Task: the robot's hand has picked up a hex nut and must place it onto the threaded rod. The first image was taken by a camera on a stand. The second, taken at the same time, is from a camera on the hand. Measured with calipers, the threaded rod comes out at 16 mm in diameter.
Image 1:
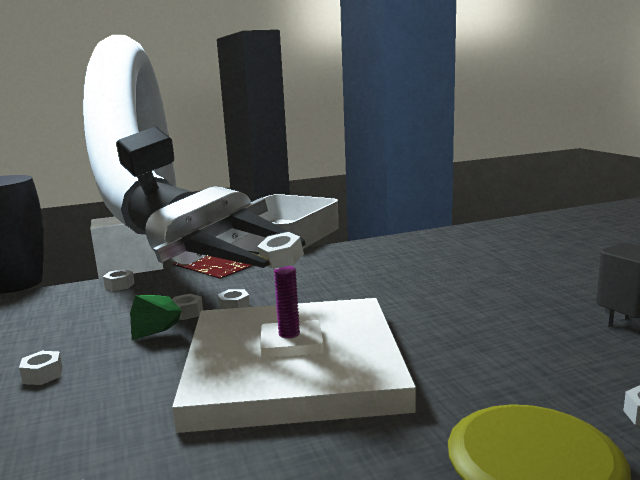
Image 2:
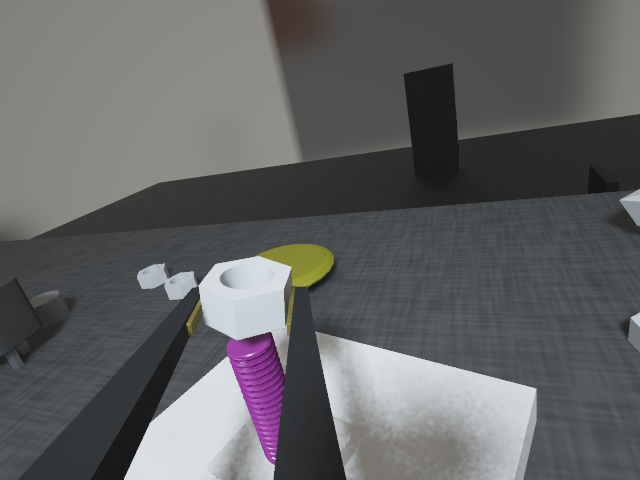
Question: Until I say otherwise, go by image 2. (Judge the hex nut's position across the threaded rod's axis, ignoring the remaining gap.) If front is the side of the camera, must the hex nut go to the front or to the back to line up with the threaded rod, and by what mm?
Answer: To the front, 1.4 mm.
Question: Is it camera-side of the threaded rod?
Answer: No.
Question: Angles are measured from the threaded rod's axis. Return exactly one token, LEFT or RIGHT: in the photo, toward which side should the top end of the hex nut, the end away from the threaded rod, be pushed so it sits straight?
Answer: LEFT
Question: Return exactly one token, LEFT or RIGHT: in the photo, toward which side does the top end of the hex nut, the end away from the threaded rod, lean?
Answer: RIGHT
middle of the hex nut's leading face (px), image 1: (283,259)
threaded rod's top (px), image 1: (284,269)
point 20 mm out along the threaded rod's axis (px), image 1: (283,241)
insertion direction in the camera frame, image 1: [0.05, 0.96, 0.29]
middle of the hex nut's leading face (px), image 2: (250,313)
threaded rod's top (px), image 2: (248,340)
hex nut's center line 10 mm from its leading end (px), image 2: (248,286)
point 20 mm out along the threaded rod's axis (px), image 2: (231,288)
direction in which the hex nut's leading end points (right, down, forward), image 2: [0.00, 0.92, 0.38]
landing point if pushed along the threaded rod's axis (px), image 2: (257,334)
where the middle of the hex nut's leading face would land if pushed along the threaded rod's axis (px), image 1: (283,271)
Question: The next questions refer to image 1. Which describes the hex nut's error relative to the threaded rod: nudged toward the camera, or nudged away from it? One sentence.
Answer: It's nudged toward the camera.
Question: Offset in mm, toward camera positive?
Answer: 3.5 mm
